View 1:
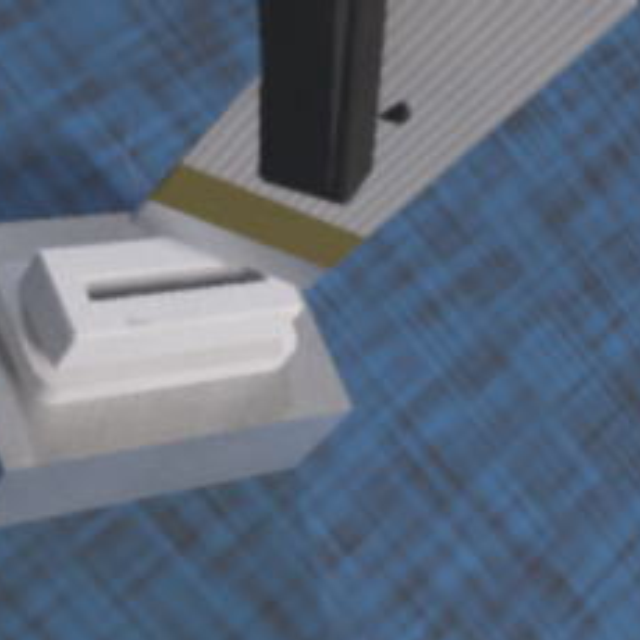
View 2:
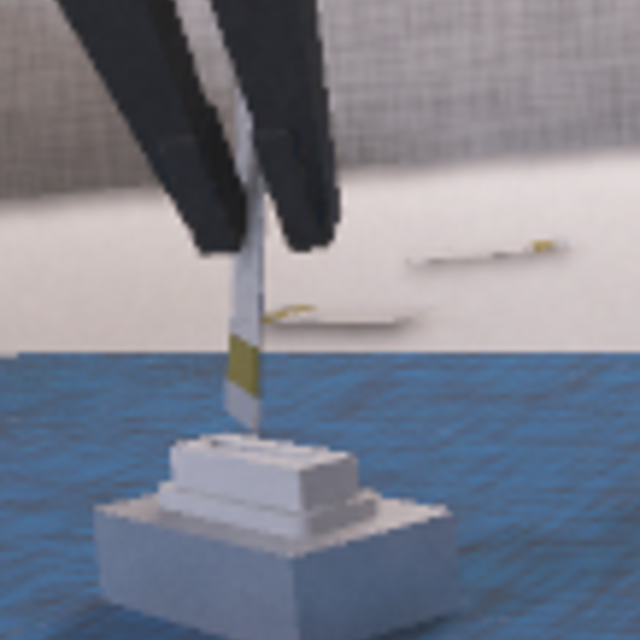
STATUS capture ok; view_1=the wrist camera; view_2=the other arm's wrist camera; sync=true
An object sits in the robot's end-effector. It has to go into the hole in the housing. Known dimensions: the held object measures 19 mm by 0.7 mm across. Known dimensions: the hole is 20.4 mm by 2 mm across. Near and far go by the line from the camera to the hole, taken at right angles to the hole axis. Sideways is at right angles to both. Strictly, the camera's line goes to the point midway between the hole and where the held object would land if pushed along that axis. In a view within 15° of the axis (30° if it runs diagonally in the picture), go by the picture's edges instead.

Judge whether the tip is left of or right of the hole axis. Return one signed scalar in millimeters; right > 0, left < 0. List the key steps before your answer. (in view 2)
Tip at (242, 420), hole at (260, 450)
Gap along the axis ≈ 3.3 mm
Pushed straight in, it lands at (244, 447)
Its miss has a component of 14.9 px left
Scale that way ≈ 8.21 px/mm
Offset = 14.9 / 8.21 = 1.8 mm
So: -1.8
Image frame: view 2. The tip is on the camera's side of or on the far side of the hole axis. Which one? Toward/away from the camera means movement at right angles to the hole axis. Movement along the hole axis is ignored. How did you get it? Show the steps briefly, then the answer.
View 2: tip at (242, 420), hole at (260, 450)
View 1: tip at (221, 254), hole at (177, 279)
Let g be the gap along the axis, d the offset away from view 2's camera, and s the offset to the right in view 2
s ≈ -1.8 mm
In view 2 it looks 3.8 mm out along the axis: 0.98 g + 0.2 d = 3.8
In view 1 it looks 1.9 mm across the axis (right is positive): 0.94 d + 0.35 s = 1.9
Solving: g = 3.3 mm, d = 2.7 mm
So: Far side
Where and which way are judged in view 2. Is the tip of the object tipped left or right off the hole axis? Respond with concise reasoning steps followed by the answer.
Tip at (242, 420)
30 mm back along its center line: (251, 175)
If it were straight, that would be at (217, 177)
The difference has a component of 34.4 px right
At about 8.25 px/mm, that's 34.4 / 8.25 = 4.2 mm
Its upper end leans asin(4.2 / 30) = 8° that way, so its tip points left
So: Left
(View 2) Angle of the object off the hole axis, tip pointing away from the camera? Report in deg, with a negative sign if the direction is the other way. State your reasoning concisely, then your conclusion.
If it were straight, the object would be seen about 79° from end-on
It's seen about 83° from end-on
Its upper end leans 83 - 79 = 4° away from the camera, so its tip points towards the camera
So: -4
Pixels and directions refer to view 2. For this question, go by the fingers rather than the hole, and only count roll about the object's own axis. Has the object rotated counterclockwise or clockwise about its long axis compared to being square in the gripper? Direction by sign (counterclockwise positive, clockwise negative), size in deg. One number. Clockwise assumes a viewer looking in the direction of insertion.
32
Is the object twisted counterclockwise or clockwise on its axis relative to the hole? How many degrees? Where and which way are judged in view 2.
Clockwise, 25 deg
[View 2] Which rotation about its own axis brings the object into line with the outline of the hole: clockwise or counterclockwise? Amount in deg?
Counterclockwise, 25 deg
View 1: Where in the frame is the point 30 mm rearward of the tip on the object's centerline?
(415, 64)
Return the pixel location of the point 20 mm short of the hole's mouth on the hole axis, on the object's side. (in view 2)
(243, 287)
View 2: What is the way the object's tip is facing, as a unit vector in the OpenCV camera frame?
[-0.04, 1.00, 0.00]
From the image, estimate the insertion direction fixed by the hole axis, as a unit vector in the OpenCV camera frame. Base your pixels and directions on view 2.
[0.10, 0.99, 0.06]
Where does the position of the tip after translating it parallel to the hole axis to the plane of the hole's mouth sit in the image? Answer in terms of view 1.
(205, 276)
